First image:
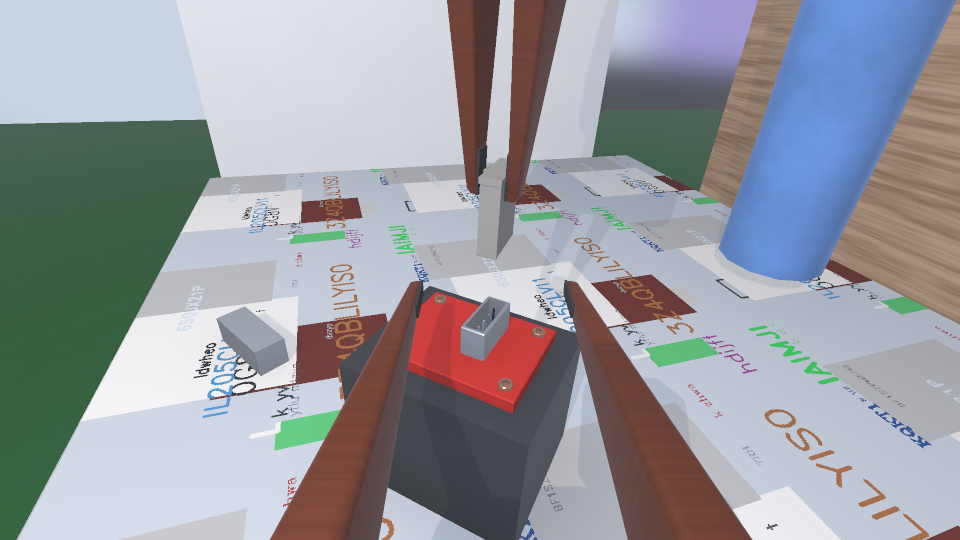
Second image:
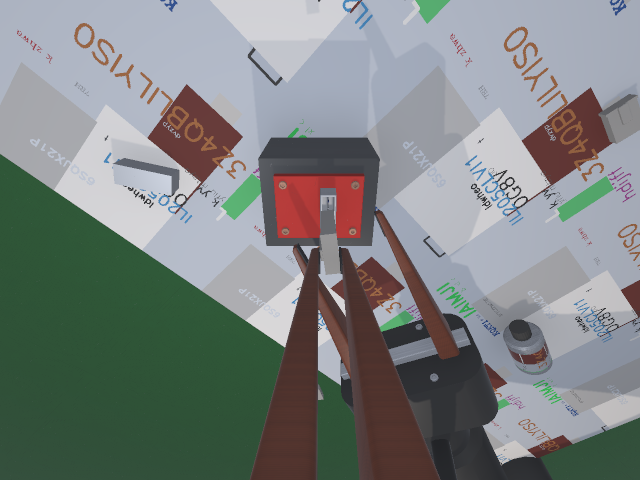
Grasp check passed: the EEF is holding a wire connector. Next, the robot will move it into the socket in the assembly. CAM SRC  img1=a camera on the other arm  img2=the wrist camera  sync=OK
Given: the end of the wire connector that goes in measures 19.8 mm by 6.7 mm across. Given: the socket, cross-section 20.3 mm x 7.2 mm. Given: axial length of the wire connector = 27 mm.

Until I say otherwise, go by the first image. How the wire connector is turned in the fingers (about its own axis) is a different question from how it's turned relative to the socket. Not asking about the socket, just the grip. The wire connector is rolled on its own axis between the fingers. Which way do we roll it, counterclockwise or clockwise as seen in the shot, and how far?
Clockwise, 7°

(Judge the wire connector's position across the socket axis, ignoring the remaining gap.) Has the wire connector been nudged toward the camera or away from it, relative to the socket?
Away from it

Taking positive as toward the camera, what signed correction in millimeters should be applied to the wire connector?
+3.6 mm

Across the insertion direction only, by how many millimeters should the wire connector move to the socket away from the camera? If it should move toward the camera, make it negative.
-3.6 mm

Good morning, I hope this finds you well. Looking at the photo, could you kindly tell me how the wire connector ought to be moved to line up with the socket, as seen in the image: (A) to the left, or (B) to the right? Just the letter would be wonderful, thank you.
A

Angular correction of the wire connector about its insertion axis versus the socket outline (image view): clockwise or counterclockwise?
clockwise

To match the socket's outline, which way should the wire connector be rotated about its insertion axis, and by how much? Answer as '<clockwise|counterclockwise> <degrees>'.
clockwise 7
